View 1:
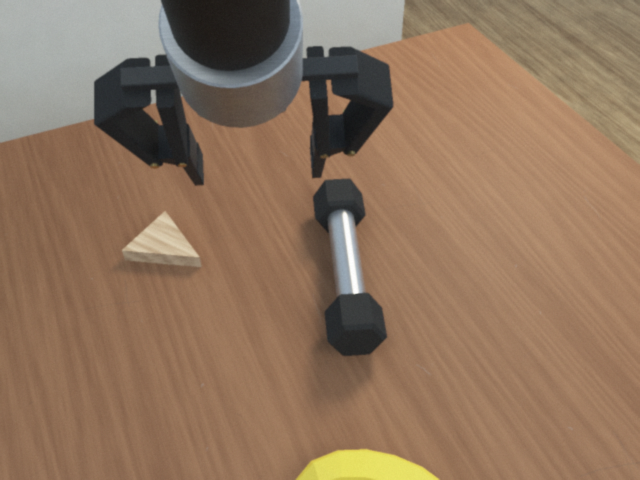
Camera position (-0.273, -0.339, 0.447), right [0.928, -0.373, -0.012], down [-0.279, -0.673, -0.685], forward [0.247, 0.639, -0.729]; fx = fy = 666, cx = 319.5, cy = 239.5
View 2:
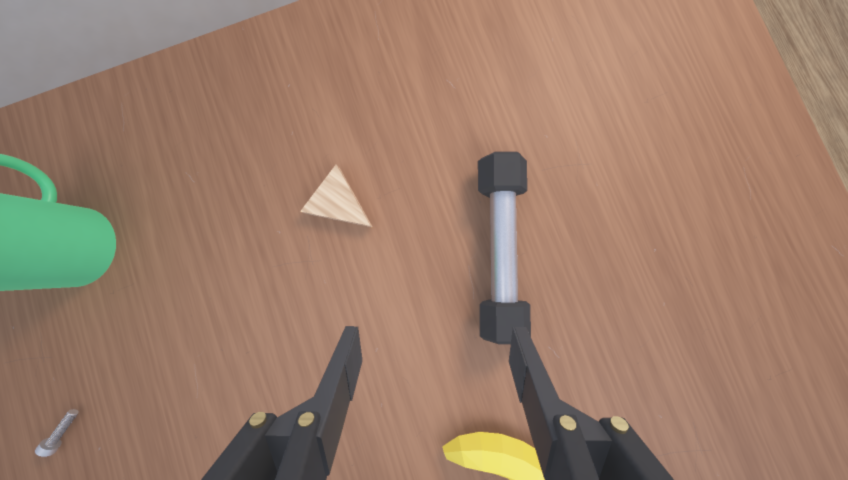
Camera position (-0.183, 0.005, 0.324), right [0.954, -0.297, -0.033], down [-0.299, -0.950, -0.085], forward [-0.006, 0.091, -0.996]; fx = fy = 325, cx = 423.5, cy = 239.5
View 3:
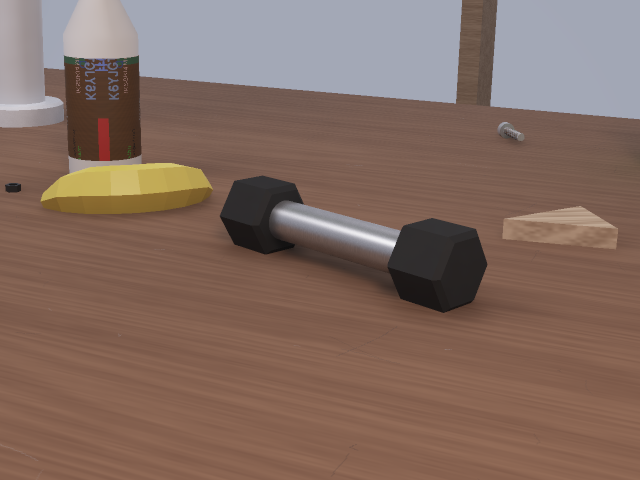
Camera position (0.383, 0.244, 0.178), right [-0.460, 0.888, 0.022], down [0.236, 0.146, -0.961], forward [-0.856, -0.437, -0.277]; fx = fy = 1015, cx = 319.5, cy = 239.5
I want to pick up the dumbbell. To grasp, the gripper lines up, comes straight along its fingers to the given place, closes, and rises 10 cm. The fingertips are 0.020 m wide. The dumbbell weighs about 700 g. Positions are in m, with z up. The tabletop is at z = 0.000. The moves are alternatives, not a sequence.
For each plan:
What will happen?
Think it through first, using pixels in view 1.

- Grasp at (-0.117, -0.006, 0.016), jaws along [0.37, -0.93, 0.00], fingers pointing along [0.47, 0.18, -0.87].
Open fingertips: (323, 252) and (379, 295)
Their height above the table: 0.016 m
Way in: a finger hits the dumbbell at (360, 294).
Answer: A finger hits the dumbbell on the way in.

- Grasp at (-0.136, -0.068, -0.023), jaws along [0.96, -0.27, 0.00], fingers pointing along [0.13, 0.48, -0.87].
Open fingertips: (318, 366) and (399, 358)
Their height above the table: -0.023 m
Way in: a finger hits the table at (408, 368).
Answer: A finger hits the table on the way in.

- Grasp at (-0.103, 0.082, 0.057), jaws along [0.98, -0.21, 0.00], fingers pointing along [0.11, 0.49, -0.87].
Open fingertips: (289, 173) and (363, 164)
Their height above the table: 0.057 m
Way in: clear.
Between the pads: nothing. They close 0.013 m short of it.
Answer: The fingers miss it, and close on air.

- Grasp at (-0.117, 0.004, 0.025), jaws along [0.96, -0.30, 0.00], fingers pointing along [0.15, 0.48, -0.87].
Open fingertips: (306, 260) and (385, 255)
Their height above the table: 0.025 m
Way in: clear.
The fingers overlap it by 0.014 m from their tips.
Width at the pads: 0.023 m
Once gripped, the pads press on it head-on.
Weight: about 700 g
Center of mass: (346, 260)
The pads can hold that.
Answer: It's held firmly, and lifts cleanly.

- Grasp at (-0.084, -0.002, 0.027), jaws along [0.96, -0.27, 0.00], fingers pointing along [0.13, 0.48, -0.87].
Open fingertips: (345, 253) and (422, 246)
Their height above the table: 0.027 m
Way in: a finger hits the dumbbell at (347, 262).
Answer: A finger hits the dumbbell on the way in.

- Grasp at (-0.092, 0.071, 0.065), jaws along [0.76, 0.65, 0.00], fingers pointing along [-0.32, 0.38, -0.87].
Open fingertips: (325, 190) and (359, 145)
Their height above the table: 0.065 m
Way in: clear.
Between the pads: nothing. They close 0.022 m short of it.
Answer: The fingers miss it, and close on air.
